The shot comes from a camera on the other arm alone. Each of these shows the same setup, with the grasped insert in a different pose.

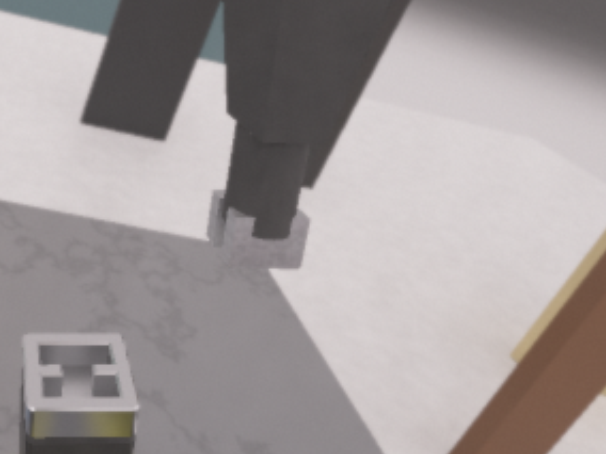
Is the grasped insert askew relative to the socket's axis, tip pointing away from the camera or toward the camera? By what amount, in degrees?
8.9° toward

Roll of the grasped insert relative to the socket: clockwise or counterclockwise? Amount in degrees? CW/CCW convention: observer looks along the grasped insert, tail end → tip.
0.6° counterclockwise

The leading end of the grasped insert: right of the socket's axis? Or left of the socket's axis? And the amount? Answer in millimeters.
24.5 mm right

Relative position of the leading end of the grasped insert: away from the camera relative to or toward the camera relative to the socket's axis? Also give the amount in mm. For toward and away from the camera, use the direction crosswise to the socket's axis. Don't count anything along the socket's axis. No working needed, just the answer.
7.5 mm away
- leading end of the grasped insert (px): [251, 253]

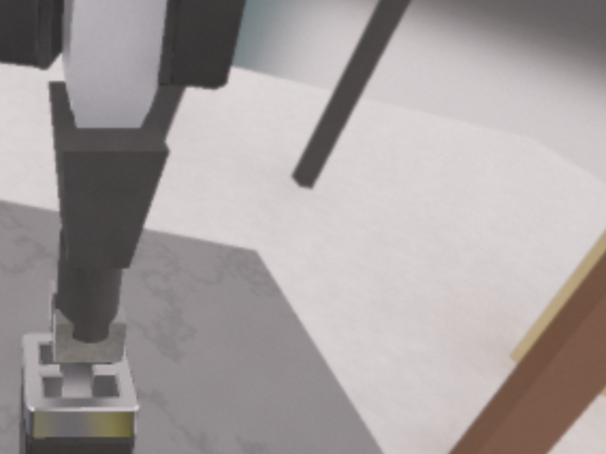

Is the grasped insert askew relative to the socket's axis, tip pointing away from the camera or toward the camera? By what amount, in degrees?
0.0°

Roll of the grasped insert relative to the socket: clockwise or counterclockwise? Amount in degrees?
0.0°

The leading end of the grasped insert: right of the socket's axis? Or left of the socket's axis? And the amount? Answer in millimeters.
0.6 mm right

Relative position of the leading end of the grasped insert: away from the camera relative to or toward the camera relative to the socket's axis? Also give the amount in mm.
0.4 mm toward
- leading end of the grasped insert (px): [83, 340]

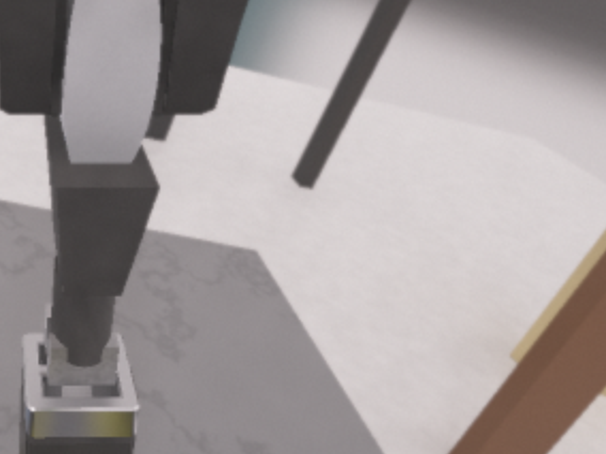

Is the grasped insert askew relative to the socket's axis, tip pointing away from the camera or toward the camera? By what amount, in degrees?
0.0°

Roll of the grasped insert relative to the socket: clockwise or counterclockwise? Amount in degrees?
0.0°

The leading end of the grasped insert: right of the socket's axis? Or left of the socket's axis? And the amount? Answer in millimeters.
0.1 mm left

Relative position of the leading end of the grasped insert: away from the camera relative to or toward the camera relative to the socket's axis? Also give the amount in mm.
0.1 mm away
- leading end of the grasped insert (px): [77, 362]

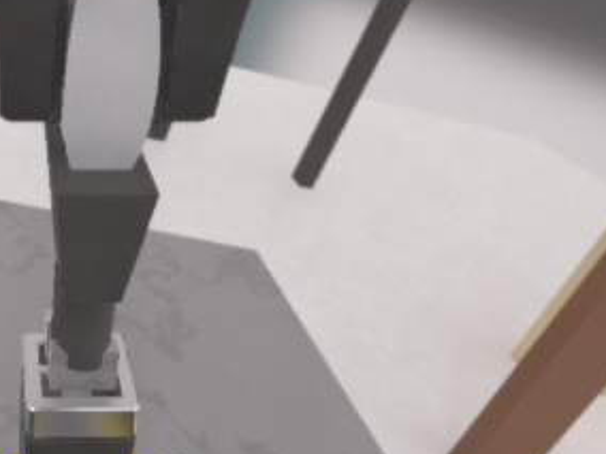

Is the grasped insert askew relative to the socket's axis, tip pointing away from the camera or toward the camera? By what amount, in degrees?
0.0°

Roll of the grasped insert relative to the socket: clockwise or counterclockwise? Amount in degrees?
0.0°

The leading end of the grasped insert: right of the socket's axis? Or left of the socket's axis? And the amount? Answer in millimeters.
0.0 mm

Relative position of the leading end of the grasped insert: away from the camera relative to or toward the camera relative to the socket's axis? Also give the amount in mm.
0.0 mm
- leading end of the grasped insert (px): [78, 367]

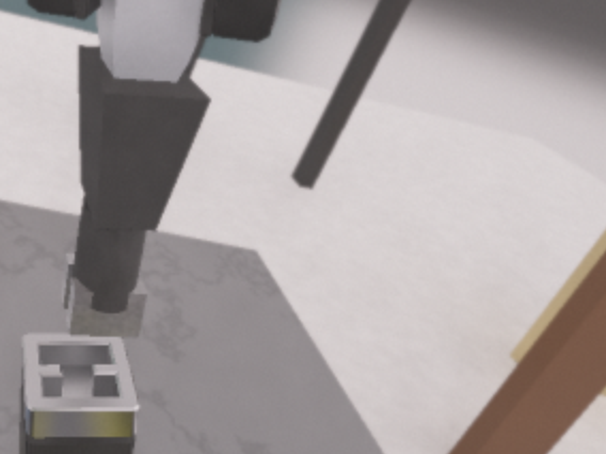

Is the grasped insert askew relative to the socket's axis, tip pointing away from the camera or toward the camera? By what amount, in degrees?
5.0° toward

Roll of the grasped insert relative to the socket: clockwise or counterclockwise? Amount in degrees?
1.1° counterclockwise

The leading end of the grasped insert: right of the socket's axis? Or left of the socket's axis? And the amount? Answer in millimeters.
2.5 mm right

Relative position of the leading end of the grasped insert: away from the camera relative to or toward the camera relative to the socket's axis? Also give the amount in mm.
0.8 mm toward
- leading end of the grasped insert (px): [97, 316]

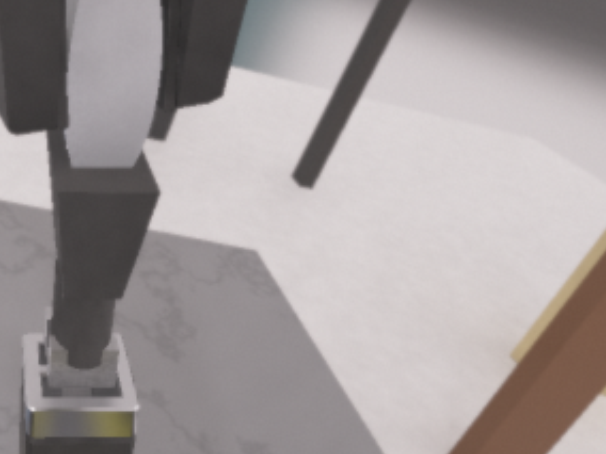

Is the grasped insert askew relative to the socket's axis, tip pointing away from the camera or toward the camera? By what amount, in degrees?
0.1° toward

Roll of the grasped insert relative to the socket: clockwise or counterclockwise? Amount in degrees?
0.0°

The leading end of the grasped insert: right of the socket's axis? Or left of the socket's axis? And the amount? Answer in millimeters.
0.1 mm left

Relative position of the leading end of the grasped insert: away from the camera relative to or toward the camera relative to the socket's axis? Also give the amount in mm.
0.5 mm away
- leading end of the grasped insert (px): [77, 365]

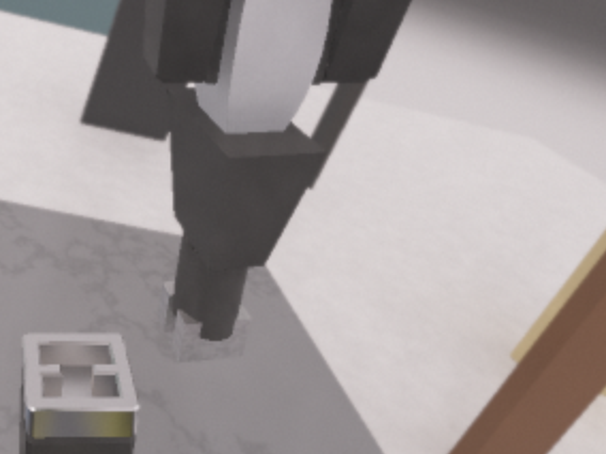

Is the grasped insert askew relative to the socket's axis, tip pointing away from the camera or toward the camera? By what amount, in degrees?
0.0°

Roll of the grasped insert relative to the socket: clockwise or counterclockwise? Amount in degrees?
6.6° counterclockwise

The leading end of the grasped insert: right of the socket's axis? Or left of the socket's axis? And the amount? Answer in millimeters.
19.3 mm right

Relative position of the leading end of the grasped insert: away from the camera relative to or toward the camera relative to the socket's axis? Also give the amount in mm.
7.3 mm away
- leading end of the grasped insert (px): [198, 338]

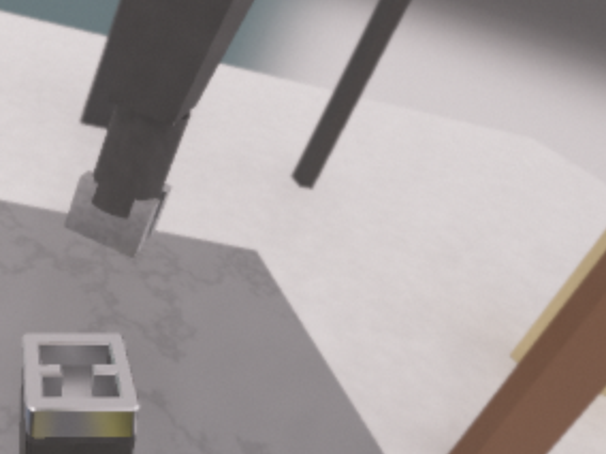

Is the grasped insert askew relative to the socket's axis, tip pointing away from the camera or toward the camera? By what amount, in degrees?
7.8° toward

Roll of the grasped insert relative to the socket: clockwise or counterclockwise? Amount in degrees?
28.8° clockwise

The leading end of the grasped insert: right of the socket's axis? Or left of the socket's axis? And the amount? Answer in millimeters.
3.0 mm right

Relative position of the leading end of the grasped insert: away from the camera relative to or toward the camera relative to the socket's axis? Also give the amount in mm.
2.2 mm toward
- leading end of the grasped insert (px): [109, 231]
